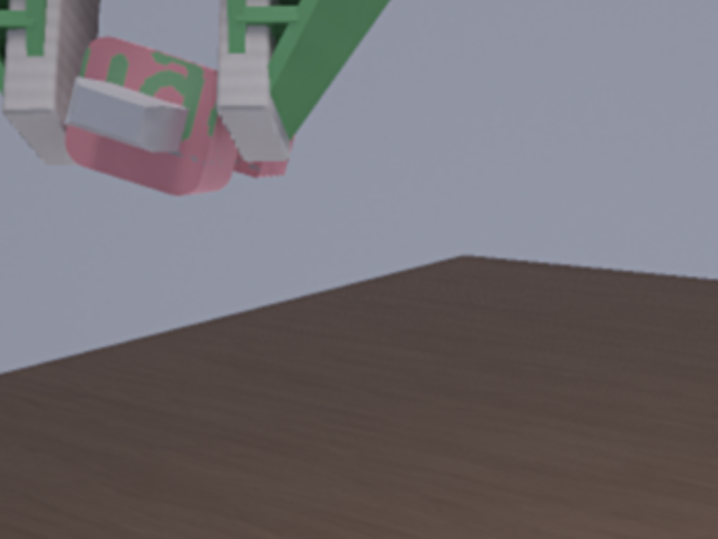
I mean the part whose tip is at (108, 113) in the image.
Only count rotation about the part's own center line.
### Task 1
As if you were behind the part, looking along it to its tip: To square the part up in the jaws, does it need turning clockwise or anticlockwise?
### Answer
Clockwise
